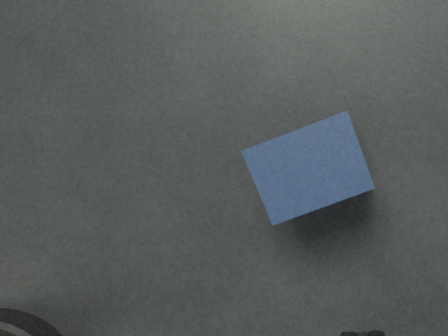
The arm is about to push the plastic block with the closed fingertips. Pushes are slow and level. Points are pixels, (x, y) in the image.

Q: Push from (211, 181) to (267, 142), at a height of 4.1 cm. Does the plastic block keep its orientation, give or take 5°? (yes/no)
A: no
